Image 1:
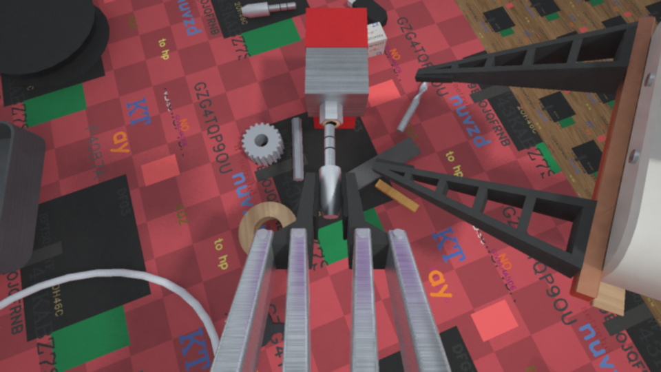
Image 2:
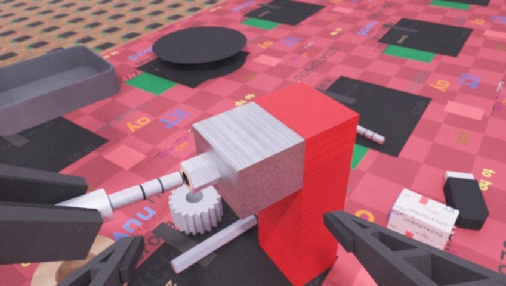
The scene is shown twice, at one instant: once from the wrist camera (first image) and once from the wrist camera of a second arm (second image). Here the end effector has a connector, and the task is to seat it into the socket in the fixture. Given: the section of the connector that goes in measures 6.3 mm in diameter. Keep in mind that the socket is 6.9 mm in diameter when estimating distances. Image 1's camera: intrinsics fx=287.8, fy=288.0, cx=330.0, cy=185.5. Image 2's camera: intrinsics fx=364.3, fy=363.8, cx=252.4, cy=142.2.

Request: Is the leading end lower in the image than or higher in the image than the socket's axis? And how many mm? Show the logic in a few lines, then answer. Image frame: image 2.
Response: Leading end at (181, 178), socket at (186, 179)
Gap along the axis ≈ 1.4 mm
Pushed straight in, it lands at (184, 176)
Its miss has a component of 2.5 px up in the image
Scale that way ≈ 2.41 px/mm
Offset = 2.5 / 2.41 = 1.0 mm
So: 1.0 mm higher
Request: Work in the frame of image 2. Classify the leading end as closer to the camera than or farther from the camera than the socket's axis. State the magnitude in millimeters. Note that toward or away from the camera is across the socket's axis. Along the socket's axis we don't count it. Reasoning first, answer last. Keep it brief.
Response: Image 2: leading end at (181, 178), socket at (186, 179)
Image 1: leading end at (329, 125), socket at (331, 123)
Let g be the gap along the axis, d the offset away from image 2's camera, and s the offset downward in image 2
s ≈ -1.0 mm
In image 2 it looks 1.5 mm out along the axis: 0.97 g + 0.23 d = 1.5
In image 1 it looks -1.1 mm across the axis (right is positive): -0.74 d + 0.68 s = -1.1
Solving: g = 1.4 mm, d = 0.6 mm
So: 0.6 mm farther
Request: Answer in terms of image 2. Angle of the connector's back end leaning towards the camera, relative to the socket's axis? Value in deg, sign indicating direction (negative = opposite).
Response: 5
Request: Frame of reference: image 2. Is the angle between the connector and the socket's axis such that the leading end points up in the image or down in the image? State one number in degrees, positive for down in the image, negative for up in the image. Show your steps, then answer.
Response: Leading end at (181, 178)
30 mm back along its center line: (107, 204)
If it were straight, that would be at (109, 210)
The difference has a component of 5.8 px up in the image
At about 2.66 px/mm, that's 5.8 / 2.66 = 2.2 mm
Its back end leans asin(2.2 / 30) = 4° that way, so its leading end points down in the image
So: 4
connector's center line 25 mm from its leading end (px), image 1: (329, 162)
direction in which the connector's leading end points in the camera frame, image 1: [-0.02, -0.93, 0.37]
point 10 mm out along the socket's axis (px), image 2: (163, 189)
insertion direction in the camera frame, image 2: [0.83, -0.36, 0.42]
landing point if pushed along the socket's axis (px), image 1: (329, 123)
